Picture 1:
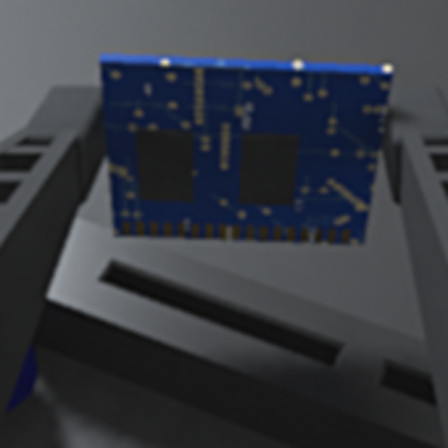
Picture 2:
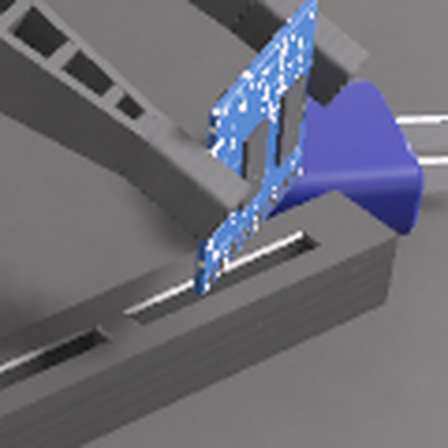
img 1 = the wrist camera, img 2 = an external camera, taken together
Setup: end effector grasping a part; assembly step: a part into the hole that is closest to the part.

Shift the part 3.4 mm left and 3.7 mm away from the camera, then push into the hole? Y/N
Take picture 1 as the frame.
No. That move goes the wrong way. Swing the part's upper end 2° left and 3° away from the camera, pivoting on its lower end. Twist it 23° clockwise, as seen from its upper end. Move the part 3.4 mm left and 3.7 mm towards the camera. Then push it straight in.
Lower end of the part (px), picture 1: (239, 237)
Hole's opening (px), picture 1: (218, 311)
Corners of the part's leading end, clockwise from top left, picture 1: (115, 228), (363, 237), (363, 246), (113, 237)
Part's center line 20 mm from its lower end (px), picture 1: (243, 147)
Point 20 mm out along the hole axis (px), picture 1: (215, 226)
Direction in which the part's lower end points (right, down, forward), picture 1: [-0.06, 0.74, 0.67]
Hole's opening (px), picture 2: (223, 277)
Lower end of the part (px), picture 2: (247, 234)
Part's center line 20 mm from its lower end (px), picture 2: (256, 135)
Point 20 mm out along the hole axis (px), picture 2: (239, 181)
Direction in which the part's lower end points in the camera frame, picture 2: [0.04, 0.78, 0.63]
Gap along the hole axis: 12.8 mm
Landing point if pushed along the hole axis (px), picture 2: (237, 295)
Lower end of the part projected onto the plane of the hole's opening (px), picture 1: (240, 290)
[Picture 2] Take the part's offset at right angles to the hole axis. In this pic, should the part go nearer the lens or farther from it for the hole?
Farther
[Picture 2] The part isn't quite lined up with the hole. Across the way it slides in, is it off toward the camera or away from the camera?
toward
